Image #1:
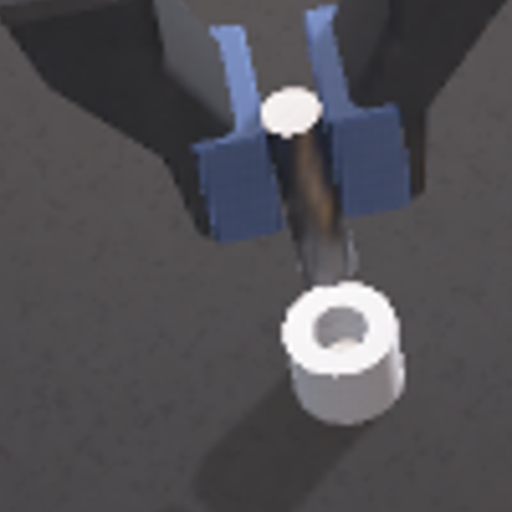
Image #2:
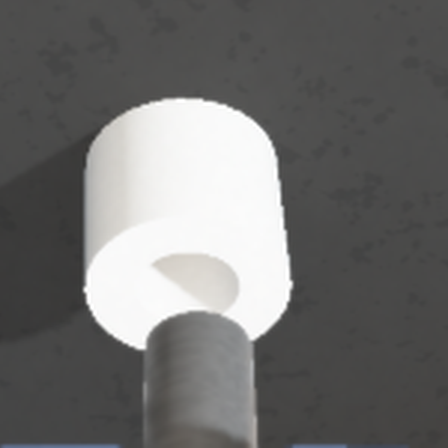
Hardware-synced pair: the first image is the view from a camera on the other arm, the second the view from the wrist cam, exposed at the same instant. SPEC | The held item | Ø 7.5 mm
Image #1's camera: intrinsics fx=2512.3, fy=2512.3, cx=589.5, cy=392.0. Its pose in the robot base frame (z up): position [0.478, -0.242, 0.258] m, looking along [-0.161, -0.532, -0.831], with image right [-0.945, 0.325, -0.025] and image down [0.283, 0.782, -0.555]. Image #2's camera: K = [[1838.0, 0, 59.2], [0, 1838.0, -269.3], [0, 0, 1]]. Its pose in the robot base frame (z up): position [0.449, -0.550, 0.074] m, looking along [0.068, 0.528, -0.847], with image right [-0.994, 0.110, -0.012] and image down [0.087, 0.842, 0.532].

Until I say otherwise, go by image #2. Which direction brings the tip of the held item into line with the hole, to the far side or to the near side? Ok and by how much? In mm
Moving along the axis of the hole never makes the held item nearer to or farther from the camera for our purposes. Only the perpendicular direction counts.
4.0 mm to the far side
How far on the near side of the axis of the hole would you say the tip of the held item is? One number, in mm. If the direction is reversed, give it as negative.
4.0
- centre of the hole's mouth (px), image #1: (339, 328)
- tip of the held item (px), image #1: (328, 266)
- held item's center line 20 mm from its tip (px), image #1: (304, 168)
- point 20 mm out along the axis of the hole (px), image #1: (323, 239)
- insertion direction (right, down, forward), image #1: [0.03, 0.56, 0.83]
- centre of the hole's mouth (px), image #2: (188, 288)
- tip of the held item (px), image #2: (198, 348)
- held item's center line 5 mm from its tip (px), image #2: (199, 407)
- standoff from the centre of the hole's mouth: 8.9 mm
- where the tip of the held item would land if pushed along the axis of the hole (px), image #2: (192, 250)
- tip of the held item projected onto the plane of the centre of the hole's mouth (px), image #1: (336, 304)
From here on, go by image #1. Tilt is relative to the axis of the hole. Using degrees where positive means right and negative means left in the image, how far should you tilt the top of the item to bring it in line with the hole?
2.2°
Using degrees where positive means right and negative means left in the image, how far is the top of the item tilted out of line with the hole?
-2.2°
